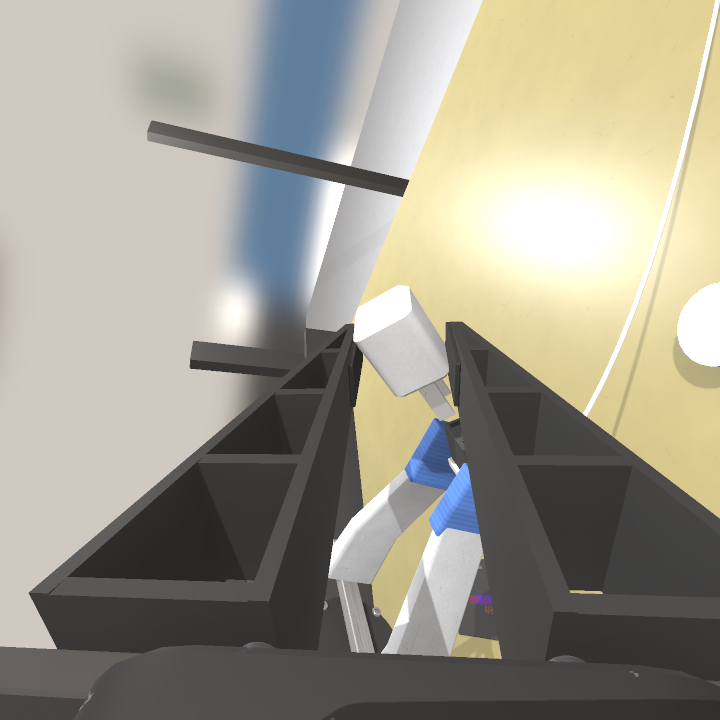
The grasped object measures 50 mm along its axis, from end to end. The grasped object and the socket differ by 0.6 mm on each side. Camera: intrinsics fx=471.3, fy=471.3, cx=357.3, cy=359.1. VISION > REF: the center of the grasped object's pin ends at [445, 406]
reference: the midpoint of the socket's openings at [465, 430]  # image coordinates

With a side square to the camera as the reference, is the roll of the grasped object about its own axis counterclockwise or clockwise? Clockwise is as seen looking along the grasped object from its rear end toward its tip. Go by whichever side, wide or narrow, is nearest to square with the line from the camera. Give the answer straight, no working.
Clockwise

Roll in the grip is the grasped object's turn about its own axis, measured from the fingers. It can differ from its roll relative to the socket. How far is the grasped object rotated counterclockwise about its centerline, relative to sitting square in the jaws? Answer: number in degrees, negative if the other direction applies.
2

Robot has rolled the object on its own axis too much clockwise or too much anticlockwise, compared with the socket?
clockwise

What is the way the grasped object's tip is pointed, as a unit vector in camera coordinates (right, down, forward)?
[0.54, 0.71, 0.44]

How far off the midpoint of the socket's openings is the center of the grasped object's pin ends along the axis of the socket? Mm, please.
14.8 mm

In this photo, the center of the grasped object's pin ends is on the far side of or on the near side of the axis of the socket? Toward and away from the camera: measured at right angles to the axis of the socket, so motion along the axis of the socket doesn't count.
Near side

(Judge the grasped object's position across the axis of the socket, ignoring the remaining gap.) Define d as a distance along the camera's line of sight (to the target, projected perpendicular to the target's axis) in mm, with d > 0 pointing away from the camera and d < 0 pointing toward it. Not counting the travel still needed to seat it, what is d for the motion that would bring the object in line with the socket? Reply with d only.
1.8

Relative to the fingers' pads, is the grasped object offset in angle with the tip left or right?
Right

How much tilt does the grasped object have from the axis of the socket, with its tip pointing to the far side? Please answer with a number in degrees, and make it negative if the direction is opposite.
4

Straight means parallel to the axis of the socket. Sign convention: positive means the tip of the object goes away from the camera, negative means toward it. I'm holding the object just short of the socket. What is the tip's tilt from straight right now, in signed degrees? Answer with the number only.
4

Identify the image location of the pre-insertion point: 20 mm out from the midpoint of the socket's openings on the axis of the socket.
[455, 389]

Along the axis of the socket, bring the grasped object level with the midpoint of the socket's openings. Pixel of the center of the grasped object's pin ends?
[453, 436]

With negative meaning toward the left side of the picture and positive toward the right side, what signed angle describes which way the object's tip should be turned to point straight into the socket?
-16°

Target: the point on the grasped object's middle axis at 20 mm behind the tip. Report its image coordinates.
[420, 369]

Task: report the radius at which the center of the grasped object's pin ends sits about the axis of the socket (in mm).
5.4
